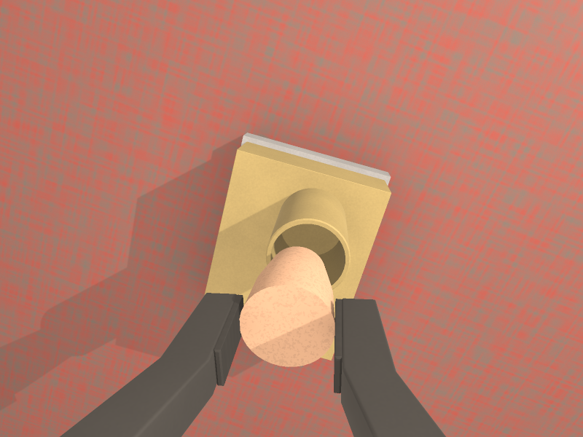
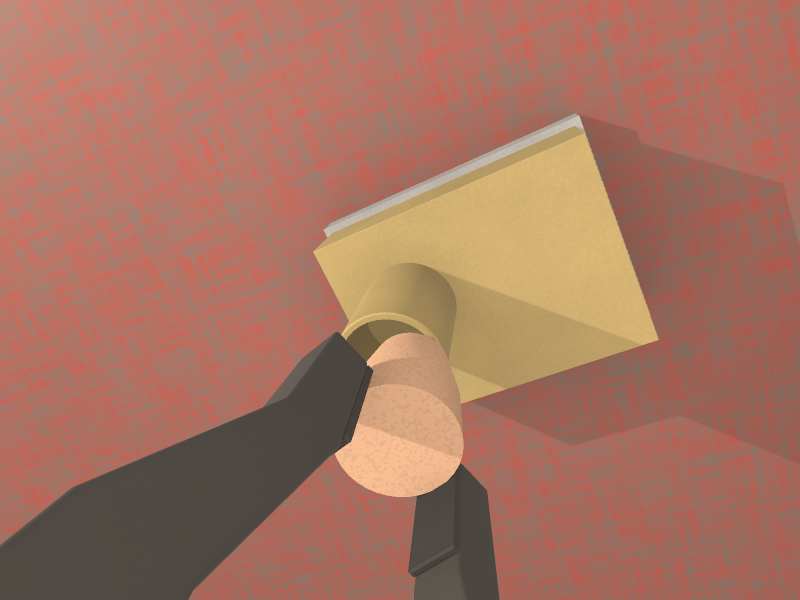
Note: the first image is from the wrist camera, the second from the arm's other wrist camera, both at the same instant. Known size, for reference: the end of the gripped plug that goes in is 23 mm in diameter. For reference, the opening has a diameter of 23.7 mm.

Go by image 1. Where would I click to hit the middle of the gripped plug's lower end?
(297, 271)

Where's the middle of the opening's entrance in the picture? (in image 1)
(307, 259)

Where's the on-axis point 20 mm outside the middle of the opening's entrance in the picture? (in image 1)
(304, 289)

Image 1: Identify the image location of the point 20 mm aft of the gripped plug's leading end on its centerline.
(291, 305)

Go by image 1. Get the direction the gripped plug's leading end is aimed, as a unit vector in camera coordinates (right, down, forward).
[0.10, -0.35, 0.93]

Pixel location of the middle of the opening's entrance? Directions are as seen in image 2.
(389, 365)

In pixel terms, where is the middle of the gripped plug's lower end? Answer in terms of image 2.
(411, 367)

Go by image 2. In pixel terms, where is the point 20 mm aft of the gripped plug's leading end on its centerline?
(402, 413)

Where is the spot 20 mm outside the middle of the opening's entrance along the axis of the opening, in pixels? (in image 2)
(372, 411)

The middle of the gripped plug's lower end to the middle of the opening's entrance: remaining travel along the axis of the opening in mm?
1 mm

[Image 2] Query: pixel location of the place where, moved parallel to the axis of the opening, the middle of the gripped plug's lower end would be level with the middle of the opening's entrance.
(411, 366)

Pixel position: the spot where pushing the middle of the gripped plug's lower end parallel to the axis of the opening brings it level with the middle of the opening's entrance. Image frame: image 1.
(297, 270)

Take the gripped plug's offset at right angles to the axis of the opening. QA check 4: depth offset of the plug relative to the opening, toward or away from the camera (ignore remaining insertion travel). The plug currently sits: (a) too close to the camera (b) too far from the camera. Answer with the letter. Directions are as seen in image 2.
a

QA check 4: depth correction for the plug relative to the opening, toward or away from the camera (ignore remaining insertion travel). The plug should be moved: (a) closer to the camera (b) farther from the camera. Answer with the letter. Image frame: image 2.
b

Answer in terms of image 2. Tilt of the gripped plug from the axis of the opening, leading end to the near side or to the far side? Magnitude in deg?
Far side, 1 degree

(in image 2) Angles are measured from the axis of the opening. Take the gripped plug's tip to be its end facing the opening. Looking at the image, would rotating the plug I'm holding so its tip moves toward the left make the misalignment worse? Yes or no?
Yes
